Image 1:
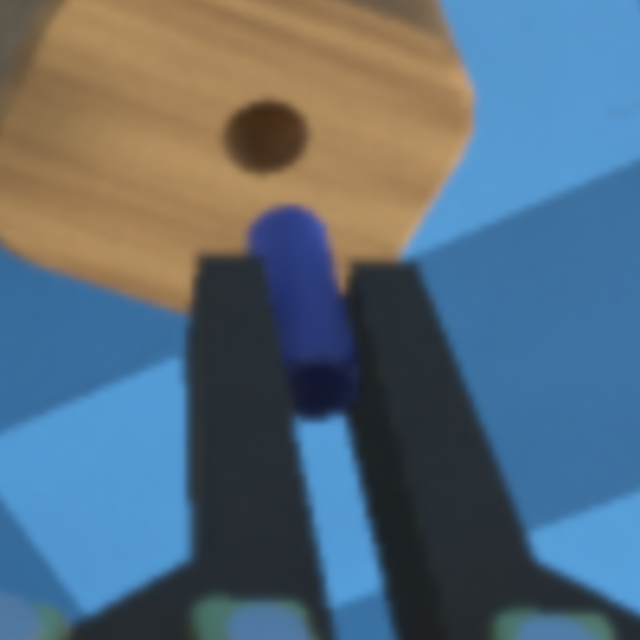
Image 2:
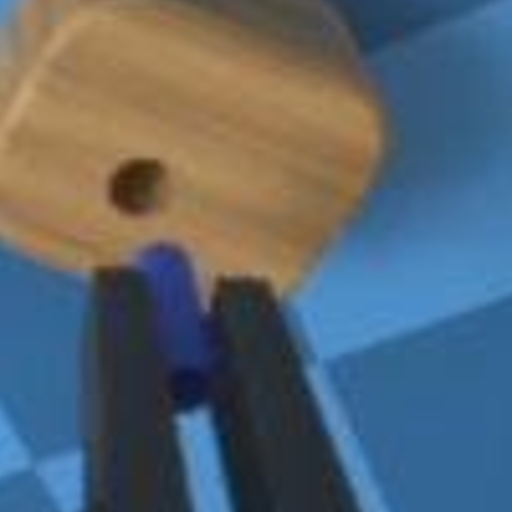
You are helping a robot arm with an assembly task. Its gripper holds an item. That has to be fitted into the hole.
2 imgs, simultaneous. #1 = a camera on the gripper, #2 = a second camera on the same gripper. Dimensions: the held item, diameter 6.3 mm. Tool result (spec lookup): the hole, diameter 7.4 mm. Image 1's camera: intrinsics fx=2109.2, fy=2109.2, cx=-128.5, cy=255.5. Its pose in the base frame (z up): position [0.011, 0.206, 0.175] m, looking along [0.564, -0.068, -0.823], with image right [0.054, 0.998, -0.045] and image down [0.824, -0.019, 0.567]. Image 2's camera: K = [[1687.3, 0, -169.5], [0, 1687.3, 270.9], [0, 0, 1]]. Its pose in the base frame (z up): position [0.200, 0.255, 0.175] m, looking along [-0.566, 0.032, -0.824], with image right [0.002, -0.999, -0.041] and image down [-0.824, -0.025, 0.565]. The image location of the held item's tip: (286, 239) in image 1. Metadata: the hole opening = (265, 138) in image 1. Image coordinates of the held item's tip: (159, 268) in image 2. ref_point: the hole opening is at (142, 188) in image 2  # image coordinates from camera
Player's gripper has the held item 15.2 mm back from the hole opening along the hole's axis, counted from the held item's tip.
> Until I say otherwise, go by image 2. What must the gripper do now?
It's lined up and straight, so guide it straight in.
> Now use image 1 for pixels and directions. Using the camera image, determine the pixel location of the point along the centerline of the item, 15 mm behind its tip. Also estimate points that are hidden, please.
(309, 354)
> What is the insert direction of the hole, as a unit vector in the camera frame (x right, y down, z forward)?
[0.04, -0.57, 0.82]
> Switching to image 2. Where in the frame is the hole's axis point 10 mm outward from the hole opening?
(153, 239)
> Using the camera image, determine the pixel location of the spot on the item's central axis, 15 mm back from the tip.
(179, 360)
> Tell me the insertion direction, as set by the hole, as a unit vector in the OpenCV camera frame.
[0.04, -0.57, 0.82]
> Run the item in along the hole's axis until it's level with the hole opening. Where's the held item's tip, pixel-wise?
(142, 187)
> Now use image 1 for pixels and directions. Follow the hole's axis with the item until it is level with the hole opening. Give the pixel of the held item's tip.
(265, 138)
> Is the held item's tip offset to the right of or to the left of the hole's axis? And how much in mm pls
0.0 mm
